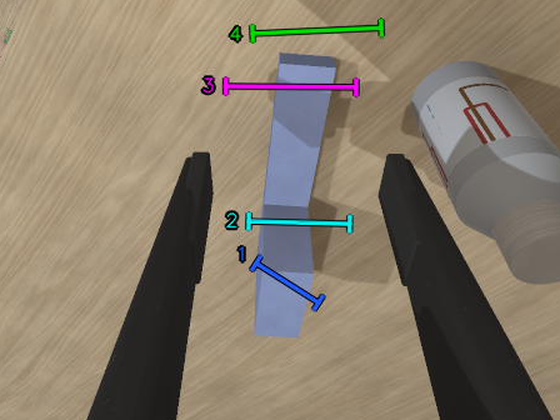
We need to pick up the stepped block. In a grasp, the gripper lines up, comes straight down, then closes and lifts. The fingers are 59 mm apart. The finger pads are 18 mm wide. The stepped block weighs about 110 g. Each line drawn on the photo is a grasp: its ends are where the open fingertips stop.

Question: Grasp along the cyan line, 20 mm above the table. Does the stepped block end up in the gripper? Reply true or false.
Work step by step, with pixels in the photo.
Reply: Open fingertips: [248, 221] and [349, 223]
Way in: clear.
The fingers overlap it by 36 mm from their tips.
Width at the pads: 27 mm
Once gripped, the pads press on it head-on.
Weight: about 110 g
Center of mass: [283, 237], 11 mm horizontally from the middle of where it's gripped
The pads can hold that.
Answer: true
